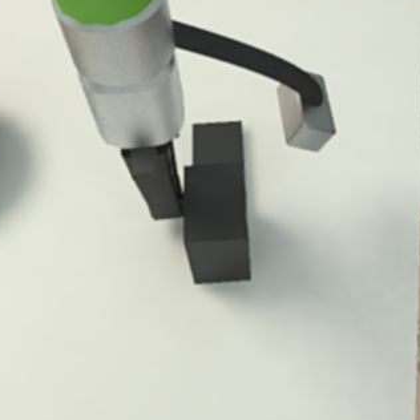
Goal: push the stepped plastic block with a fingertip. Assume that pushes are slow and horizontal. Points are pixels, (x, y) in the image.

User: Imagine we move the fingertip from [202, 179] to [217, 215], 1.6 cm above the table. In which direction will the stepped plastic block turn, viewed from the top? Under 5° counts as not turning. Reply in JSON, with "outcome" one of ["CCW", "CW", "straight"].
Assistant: {"outcome": "straight"}
